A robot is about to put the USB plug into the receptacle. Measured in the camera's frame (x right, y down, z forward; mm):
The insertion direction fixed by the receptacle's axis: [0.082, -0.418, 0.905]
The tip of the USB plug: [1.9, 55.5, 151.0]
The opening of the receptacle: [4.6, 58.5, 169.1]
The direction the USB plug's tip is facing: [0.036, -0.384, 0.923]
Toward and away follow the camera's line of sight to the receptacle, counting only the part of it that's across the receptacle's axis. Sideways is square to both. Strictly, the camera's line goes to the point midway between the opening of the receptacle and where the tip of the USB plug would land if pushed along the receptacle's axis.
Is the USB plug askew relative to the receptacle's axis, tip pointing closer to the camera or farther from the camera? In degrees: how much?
Farther, 2°

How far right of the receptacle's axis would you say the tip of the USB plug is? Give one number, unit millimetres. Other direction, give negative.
-2

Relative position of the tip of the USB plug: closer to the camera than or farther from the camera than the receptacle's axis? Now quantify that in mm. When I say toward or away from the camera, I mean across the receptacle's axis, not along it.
Closer, 10 mm

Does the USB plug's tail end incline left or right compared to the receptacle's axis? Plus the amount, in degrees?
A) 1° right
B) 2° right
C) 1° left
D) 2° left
B
